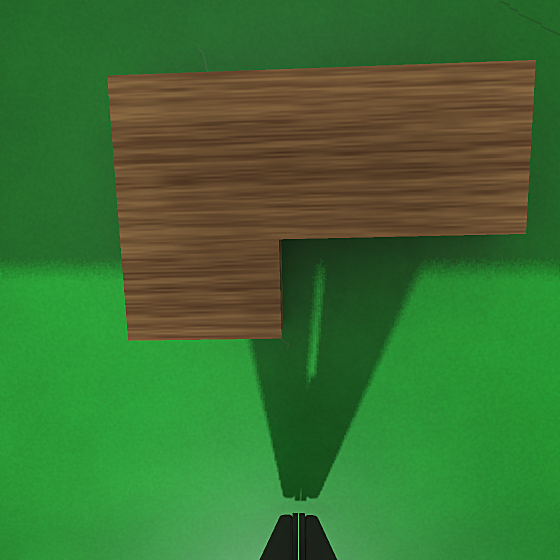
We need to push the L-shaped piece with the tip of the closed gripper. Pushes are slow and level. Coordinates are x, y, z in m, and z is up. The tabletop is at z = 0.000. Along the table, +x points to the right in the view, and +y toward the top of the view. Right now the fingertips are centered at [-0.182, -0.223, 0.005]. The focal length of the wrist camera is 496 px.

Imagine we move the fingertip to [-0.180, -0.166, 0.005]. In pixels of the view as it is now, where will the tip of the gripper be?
[310, 253]

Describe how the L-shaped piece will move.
It slides along with almost no turn.
